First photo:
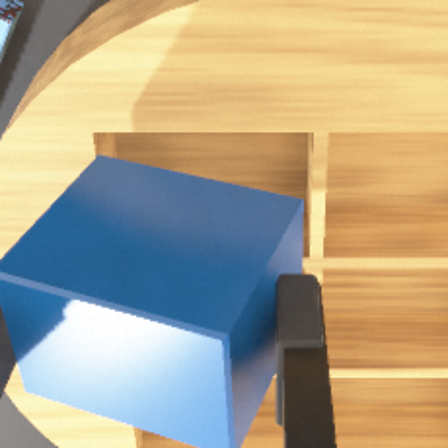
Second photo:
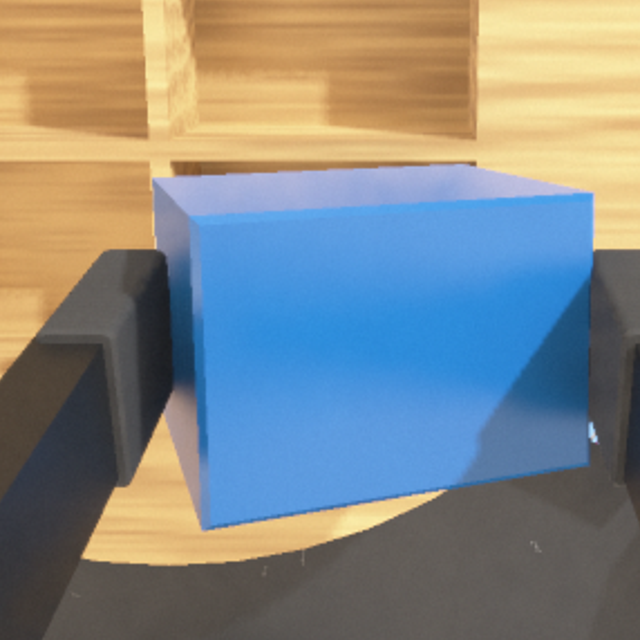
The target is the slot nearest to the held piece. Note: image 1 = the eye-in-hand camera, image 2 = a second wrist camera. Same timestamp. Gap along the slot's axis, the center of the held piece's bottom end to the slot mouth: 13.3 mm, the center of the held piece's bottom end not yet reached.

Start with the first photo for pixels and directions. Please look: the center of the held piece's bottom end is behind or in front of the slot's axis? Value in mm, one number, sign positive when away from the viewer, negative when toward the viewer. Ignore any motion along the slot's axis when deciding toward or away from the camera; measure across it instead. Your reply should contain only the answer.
1.3
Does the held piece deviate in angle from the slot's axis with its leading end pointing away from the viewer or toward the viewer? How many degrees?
Toward, 5.7 deg
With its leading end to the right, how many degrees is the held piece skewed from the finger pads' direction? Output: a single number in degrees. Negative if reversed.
20.3
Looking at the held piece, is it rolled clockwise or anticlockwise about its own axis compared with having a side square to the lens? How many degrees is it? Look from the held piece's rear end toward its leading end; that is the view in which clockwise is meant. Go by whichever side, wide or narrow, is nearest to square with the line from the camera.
Anticlockwise, 28.3 deg
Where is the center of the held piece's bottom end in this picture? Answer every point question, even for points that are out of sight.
(203, 234)
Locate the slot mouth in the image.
(206, 198)
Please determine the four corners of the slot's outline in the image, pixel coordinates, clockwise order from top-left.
(92, 132), (313, 132), (309, 257), (109, 257)
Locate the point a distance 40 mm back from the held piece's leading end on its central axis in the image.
(122, 355)
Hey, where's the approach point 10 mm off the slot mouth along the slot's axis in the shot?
(203, 221)
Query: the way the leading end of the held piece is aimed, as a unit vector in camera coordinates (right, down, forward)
[0.35, -0.56, 0.75]
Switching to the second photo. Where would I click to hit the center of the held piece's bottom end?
(317, 281)
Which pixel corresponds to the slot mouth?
(325, 269)
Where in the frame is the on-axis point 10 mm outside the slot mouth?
(320, 284)
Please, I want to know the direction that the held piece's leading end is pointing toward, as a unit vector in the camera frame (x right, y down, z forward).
[-0.35, -0.12, 0.93]
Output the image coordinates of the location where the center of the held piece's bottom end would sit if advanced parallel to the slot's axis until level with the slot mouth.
(324, 261)
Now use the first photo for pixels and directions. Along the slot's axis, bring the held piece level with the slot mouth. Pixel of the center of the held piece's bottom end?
(207, 202)
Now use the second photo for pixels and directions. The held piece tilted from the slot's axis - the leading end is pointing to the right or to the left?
Left
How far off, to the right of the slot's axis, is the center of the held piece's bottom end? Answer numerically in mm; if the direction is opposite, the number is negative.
-0.5
